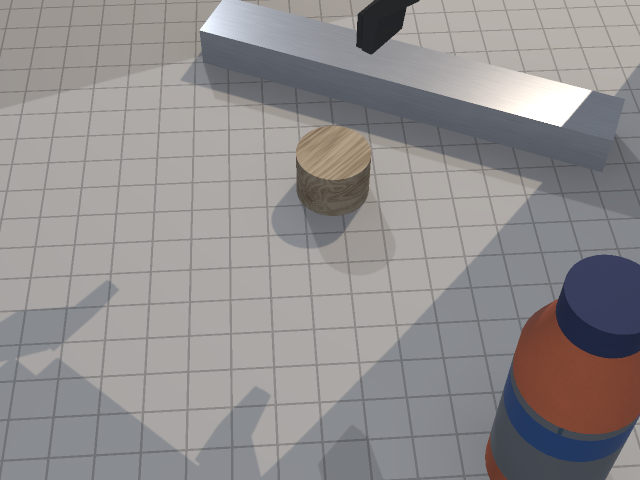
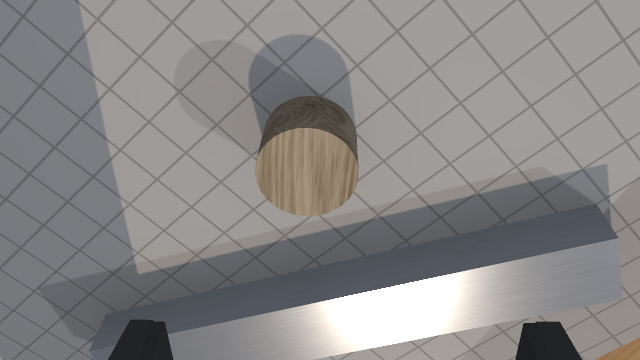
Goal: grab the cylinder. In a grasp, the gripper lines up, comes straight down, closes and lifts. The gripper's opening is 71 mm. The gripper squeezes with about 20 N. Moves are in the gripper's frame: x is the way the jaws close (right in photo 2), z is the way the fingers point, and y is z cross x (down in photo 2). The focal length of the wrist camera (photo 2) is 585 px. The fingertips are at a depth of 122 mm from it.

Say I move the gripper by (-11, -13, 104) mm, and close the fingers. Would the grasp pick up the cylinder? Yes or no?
No

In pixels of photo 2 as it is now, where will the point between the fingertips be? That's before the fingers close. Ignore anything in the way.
(310, 93)

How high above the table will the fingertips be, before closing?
9 mm

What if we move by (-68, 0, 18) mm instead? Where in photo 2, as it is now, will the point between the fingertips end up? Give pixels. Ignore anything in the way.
(57, 293)

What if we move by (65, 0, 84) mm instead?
(541, 154)

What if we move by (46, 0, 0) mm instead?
(566, 357)

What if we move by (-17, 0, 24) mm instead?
(272, 277)

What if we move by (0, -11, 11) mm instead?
(341, 279)
